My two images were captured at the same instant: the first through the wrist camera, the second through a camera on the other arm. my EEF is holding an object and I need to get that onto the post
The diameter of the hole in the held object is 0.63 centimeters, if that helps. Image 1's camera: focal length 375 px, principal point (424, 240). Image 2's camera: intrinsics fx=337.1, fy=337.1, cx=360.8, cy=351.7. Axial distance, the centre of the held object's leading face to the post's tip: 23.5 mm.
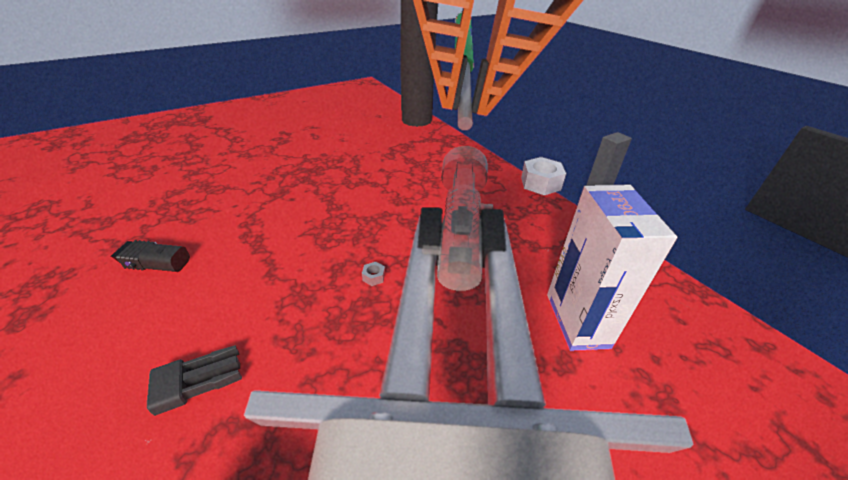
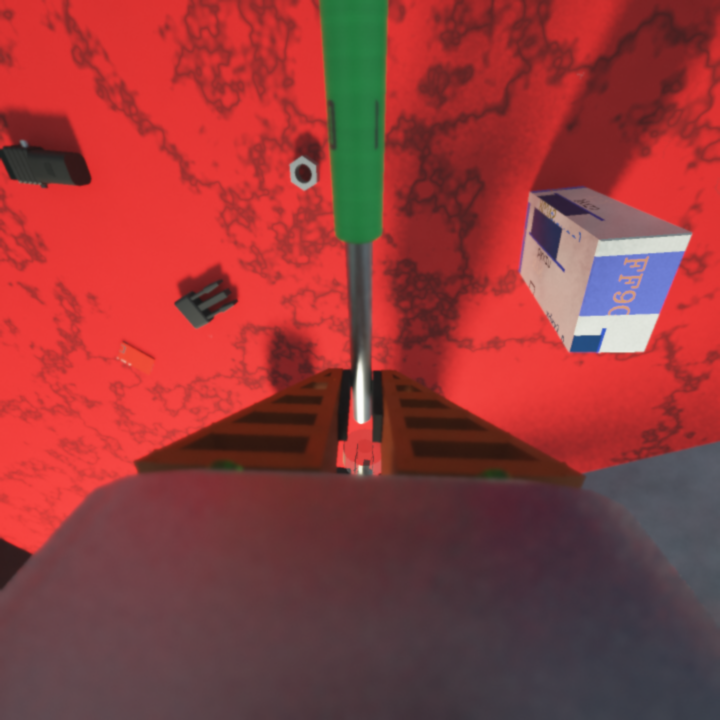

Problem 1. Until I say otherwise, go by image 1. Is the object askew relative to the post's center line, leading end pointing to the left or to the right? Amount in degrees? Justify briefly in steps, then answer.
Leading end at (464, 165)
50 mm back along its center line: (459, 261)
If it were straight, that would be at (466, 266)
The difference has a component of 6.1 px to the left
At about 3.52 px/mm, that's 6.1 / 3.52 = 1.7 mm
Its tail end leans asin(1.7 / 50) = 2° that way, so its leading end points to the right
So: 2° right
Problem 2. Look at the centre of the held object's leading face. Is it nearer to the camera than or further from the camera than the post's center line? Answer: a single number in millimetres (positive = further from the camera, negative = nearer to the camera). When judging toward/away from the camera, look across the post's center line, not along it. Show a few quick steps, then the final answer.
Image 1: leading end at (464, 165), post at (465, 123)
Image 2: leading end at (365, 446), post at (362, 415)
Let g be the gap along the axis, d the offset away from image 1's camera, and s the offset to the right in image 1
s ≈ -0.3 mm
In image 1 it looks 15.1 mm out along the axis: 0.48 g + 0.88 d = 15.1
In image 2 it looks 11.4 mm out along the axis: 0.63 g - 0.75 d + 0.21 s = 11.4
Solving: g = 23.4 mm, d = 4.4 mm
So: 4.4
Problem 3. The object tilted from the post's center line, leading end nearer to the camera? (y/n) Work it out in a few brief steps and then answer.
Leading end at (464, 165)
50 mm back along its center line: (459, 261)
If it were straight, that would be at (466, 266)
The difference has a component of 4.9 px nearer to the camera
At about 2.27 px/mm, that's 4.9 / 2.27 = 2.2 mm
Its tail end leans asin(2.2 / 50) = 3° that way, so its leading end points further from the camera
So: no
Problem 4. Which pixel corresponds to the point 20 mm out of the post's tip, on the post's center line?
(465, 150)
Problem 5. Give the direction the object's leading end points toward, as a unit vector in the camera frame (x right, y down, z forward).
[0.11, -0.69, 0.72]
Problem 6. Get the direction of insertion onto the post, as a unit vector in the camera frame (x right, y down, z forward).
[0.07, -0.72, 0.69]
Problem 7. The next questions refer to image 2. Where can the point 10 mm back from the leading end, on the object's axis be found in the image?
(364, 461)
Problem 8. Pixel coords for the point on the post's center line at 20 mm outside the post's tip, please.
(363, 450)
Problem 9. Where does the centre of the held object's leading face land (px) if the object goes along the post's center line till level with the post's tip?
(364, 405)
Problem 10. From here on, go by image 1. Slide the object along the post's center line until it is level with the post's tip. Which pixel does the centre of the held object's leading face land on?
(464, 132)
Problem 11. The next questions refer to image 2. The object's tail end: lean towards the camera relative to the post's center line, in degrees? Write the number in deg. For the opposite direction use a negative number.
2
